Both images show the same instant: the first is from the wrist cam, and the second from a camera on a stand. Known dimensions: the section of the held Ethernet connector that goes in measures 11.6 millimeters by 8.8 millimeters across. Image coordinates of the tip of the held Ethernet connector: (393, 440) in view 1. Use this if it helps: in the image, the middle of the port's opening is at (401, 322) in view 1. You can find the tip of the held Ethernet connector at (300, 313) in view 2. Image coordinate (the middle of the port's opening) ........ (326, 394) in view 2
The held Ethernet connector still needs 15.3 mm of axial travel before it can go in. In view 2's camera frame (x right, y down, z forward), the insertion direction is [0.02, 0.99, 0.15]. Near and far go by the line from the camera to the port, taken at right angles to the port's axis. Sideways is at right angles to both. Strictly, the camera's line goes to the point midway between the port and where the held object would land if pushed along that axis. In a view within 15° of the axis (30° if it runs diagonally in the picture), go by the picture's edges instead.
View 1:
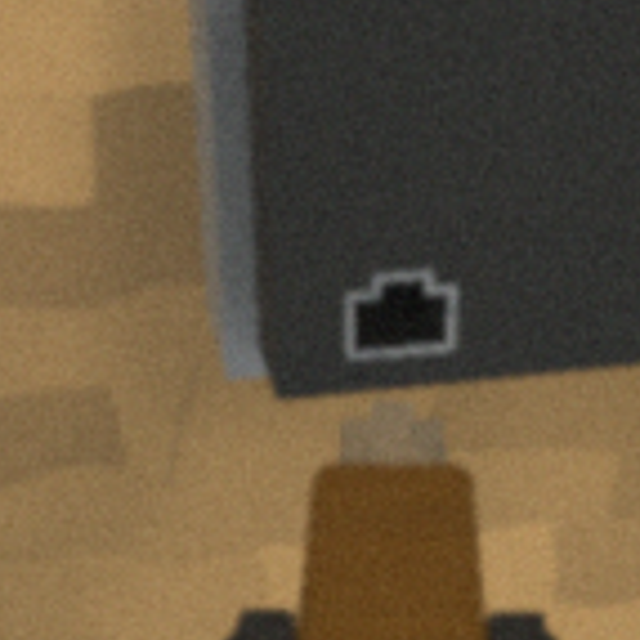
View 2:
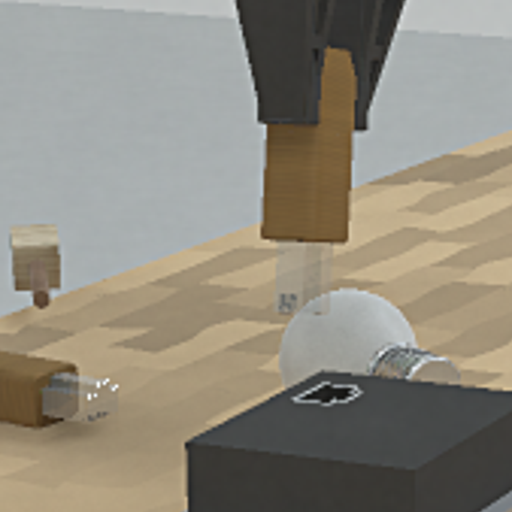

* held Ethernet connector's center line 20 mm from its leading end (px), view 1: (392, 540)
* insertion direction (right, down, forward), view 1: [-0.23, -0.46, 0.86]
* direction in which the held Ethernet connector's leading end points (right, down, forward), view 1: [0.00, -0.50, 0.86]
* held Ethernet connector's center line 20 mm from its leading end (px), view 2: (305, 217)
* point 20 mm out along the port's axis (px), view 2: (324, 300)
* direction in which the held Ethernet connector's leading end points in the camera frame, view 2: [-0.05, 1.00, -0.08]
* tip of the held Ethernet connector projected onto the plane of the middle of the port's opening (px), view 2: (302, 384)
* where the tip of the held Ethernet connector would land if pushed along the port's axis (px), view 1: (365, 383)

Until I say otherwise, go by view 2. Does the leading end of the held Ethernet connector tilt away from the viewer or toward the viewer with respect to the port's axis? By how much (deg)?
13 degrees toward

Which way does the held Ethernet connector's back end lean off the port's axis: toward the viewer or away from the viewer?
away

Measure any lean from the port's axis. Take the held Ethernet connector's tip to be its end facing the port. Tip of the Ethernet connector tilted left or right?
Left

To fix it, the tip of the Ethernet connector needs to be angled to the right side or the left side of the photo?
It needs to be angled to the right side.

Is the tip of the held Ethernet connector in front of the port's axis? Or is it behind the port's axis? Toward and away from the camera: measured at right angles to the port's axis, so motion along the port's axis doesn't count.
behind
